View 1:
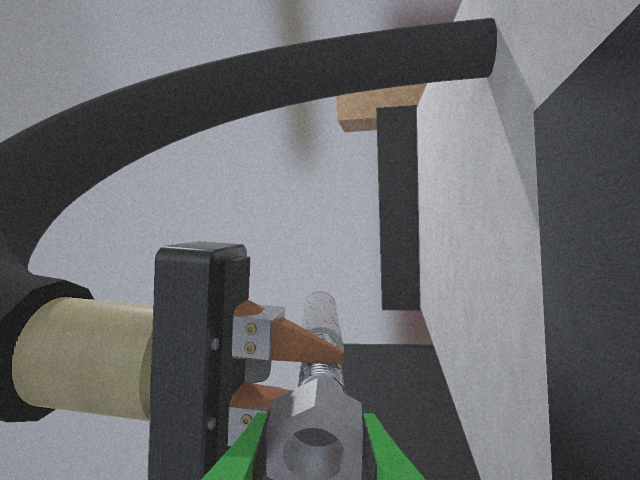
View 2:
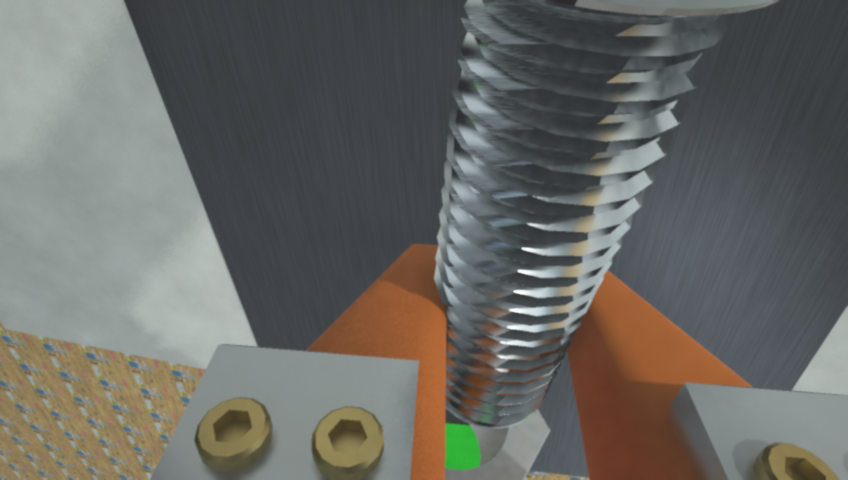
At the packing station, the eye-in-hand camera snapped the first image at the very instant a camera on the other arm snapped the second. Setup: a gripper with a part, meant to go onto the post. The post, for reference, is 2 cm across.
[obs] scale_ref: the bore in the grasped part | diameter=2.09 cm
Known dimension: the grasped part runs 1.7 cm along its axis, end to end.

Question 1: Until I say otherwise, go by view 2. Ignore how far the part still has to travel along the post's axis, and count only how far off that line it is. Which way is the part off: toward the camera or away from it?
Toward the camera, 2 mm.
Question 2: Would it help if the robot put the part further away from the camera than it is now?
Yes
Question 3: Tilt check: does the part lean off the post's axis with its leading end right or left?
right
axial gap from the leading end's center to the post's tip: 12 mm
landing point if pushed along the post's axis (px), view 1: (317, 408)
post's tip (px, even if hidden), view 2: (486, 371)
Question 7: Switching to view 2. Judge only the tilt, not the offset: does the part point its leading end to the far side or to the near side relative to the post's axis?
far side
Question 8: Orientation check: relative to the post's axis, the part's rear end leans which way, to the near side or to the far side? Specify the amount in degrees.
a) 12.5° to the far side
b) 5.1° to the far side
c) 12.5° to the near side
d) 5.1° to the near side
d
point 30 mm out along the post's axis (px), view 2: (466, 443)
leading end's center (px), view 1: (317, 422)
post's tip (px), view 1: (321, 397)
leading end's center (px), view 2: (452, 408)
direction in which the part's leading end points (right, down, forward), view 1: [0.06, -0.23, 0.97]
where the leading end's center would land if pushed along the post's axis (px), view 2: (458, 377)
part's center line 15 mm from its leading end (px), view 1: (314, 450)
